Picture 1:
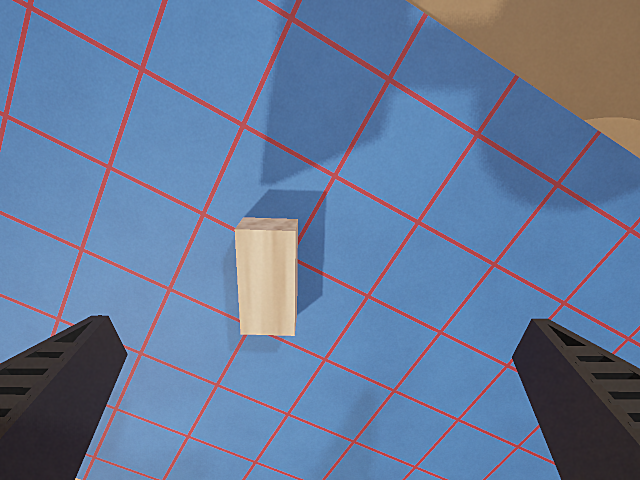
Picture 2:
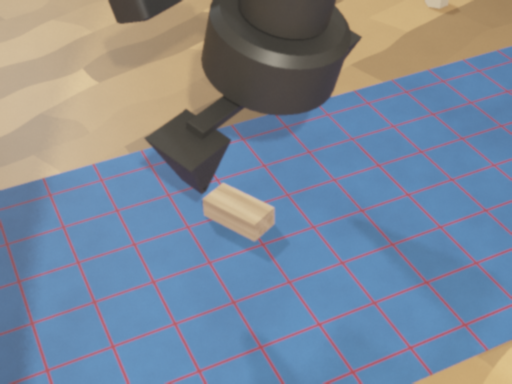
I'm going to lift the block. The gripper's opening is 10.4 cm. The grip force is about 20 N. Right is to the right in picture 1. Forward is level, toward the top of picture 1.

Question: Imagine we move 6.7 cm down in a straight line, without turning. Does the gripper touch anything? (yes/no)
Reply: yes
